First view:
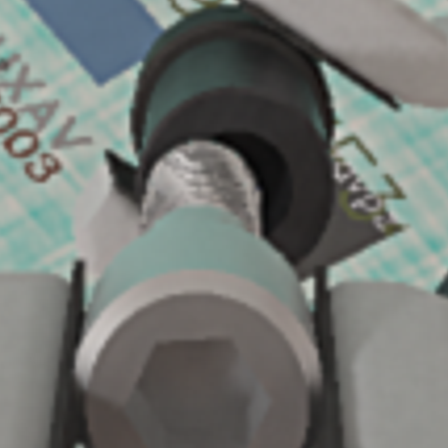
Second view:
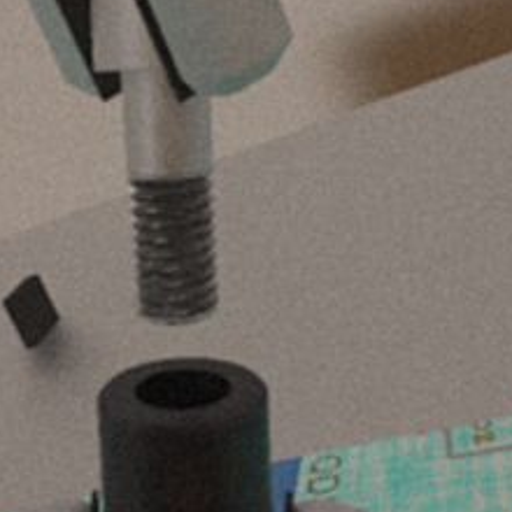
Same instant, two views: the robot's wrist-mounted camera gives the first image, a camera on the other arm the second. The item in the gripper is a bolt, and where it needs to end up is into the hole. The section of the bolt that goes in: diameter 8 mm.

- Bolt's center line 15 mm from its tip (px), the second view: (168, 146)
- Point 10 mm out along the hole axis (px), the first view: (238, 237)
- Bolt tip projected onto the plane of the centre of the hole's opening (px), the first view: (202, 169)
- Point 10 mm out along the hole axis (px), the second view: (177, 275)
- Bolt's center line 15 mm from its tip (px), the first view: (199, 283)
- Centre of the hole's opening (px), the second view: (182, 388)
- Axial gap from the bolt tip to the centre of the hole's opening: 5.9 mm
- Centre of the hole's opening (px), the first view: (236, 187)
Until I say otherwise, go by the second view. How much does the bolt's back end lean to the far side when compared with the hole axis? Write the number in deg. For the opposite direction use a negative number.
0
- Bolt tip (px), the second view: (176, 311)
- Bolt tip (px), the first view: (201, 196)
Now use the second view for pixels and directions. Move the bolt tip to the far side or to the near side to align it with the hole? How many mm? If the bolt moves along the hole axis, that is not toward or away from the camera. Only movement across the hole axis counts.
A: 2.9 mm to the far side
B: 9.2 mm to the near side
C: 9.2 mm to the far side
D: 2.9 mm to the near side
D
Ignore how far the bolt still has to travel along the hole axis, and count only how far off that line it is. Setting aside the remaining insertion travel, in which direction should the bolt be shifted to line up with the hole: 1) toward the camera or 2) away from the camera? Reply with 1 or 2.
1
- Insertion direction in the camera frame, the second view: [0.04, 1.00, 0.09]
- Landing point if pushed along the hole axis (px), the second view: (179, 374)
